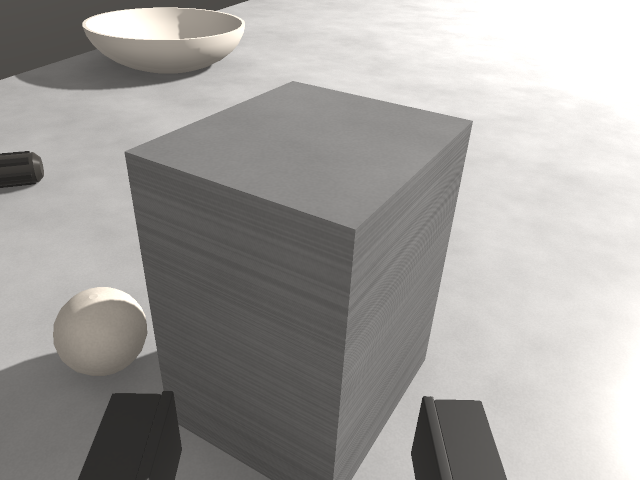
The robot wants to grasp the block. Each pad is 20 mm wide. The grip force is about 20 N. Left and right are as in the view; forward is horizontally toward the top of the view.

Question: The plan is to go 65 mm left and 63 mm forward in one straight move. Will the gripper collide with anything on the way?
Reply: Yes
